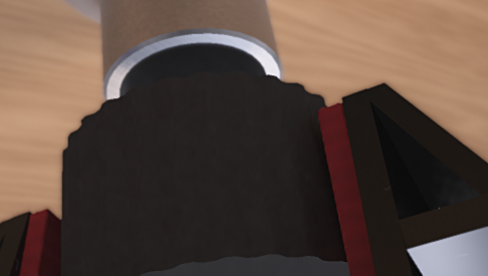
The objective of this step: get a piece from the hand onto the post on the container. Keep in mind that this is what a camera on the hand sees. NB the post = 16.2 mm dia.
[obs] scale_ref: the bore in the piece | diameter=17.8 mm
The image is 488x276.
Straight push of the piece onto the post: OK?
Yes. It's lined up and straight, so guide it straight on.

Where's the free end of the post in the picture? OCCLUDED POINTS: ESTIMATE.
(193, 89)

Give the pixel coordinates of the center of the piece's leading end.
(202, 155)

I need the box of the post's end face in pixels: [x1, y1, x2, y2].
[103, 31, 283, 138]

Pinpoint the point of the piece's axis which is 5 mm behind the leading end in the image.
(210, 210)

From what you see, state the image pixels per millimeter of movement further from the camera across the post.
6.5

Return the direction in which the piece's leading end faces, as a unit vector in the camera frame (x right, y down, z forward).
[-0.09, -0.76, 0.64]

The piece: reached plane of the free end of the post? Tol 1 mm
No

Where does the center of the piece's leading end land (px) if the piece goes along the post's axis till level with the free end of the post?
(193, 87)

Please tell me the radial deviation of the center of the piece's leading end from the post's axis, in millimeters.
0
